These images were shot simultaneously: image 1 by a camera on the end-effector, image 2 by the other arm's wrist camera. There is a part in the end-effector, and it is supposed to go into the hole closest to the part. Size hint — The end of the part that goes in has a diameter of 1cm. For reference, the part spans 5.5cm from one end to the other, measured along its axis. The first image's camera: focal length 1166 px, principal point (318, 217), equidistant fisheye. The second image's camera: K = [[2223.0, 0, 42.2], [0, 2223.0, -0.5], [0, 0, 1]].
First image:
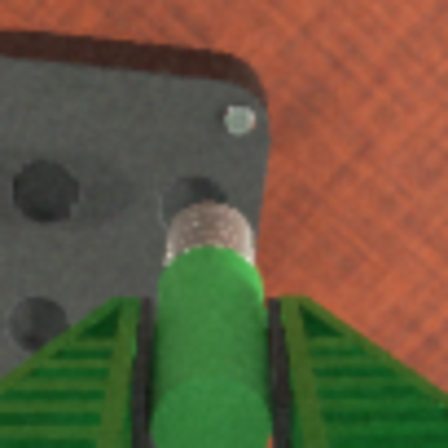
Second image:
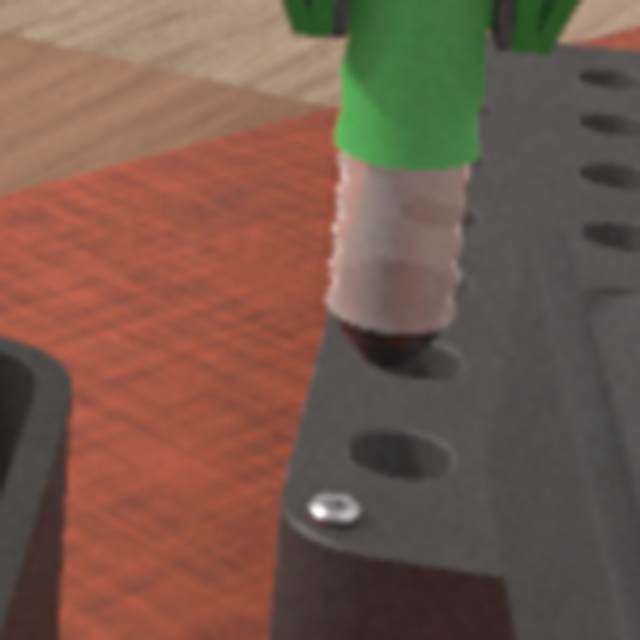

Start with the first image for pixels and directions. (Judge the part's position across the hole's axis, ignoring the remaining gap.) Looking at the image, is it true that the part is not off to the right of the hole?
No

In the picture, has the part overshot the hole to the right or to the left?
It has overshot to the right.

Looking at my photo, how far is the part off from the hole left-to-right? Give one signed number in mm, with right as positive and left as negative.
+2.5 mm

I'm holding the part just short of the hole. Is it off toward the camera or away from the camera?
It's off toward the camera.

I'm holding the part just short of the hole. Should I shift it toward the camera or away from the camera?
I should shift it away from the camera.
